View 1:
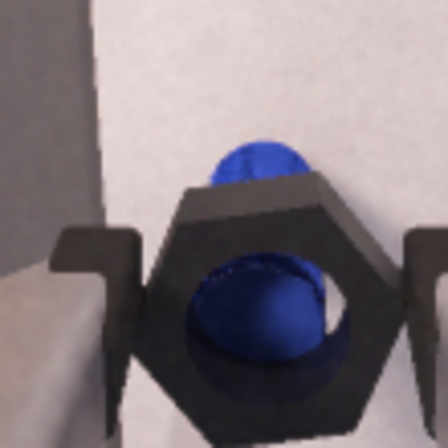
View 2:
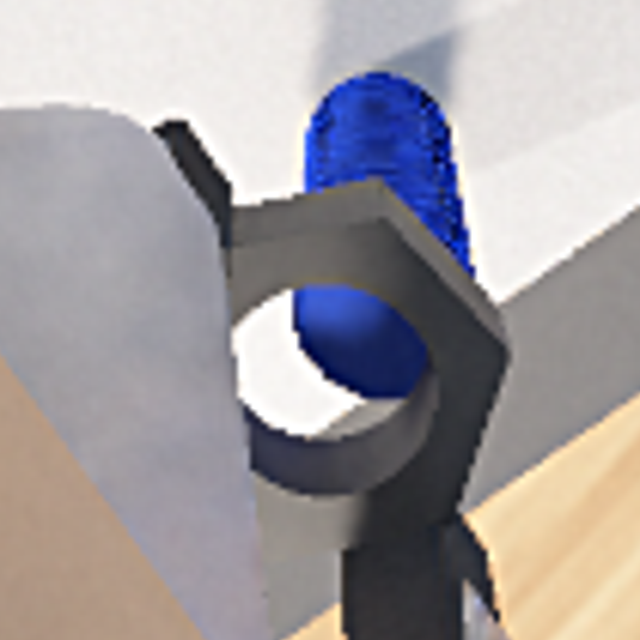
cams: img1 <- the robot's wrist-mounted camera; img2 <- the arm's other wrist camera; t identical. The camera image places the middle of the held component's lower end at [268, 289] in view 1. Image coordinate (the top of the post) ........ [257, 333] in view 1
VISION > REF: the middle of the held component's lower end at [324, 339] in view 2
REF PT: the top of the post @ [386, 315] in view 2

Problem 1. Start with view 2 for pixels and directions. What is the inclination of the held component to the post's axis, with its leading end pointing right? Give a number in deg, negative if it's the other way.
-1.1

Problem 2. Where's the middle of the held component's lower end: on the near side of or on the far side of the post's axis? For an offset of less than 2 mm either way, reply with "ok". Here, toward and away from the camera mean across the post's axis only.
ok

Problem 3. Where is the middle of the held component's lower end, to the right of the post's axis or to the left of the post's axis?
Left

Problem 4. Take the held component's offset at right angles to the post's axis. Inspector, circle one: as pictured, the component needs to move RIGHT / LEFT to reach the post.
Right

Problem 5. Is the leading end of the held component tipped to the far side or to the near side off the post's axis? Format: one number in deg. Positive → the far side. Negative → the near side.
+0.6
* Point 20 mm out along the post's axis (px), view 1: [253, 420]
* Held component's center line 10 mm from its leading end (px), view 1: [267, 330]
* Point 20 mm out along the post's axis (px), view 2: [391, 427]
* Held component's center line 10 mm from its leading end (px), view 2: [325, 391]
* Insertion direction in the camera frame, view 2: [0.02, -0.14, 0.99]
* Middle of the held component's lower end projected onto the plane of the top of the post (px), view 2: [324, 337]
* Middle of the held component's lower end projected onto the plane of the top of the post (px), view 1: [268, 287]
